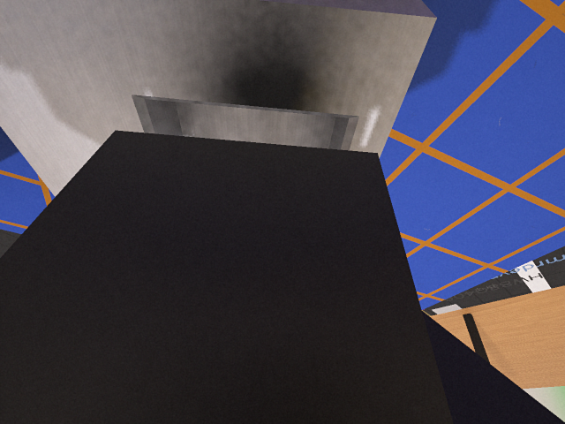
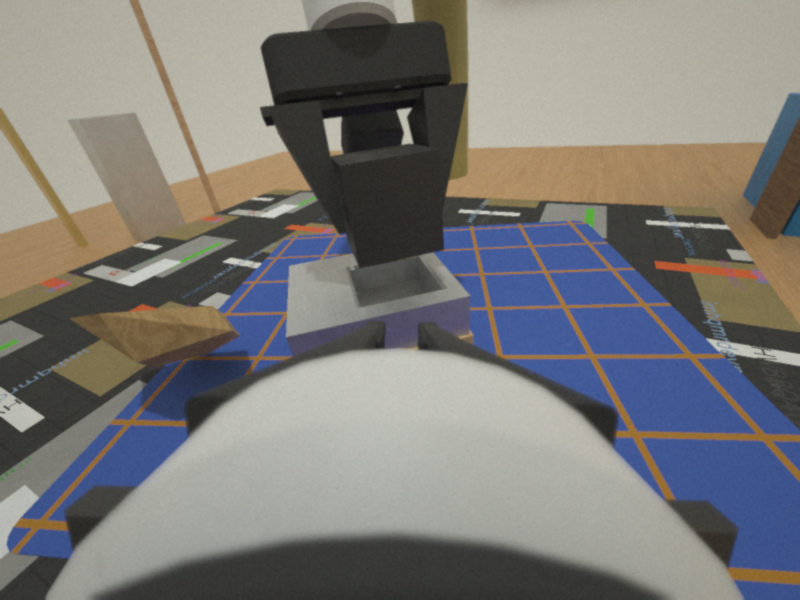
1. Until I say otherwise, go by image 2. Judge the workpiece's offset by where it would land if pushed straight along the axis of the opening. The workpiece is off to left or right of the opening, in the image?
Right
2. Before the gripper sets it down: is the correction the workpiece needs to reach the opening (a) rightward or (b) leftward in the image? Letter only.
b
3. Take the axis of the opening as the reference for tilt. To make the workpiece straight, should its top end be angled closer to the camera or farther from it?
It should be angled closer to the camera.
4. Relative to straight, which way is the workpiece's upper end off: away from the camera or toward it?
Its upper end is off away from the camera.
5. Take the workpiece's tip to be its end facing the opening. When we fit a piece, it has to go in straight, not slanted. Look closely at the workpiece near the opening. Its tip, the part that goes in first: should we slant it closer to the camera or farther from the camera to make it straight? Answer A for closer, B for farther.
B
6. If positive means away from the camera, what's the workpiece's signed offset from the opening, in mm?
+6.0 mm
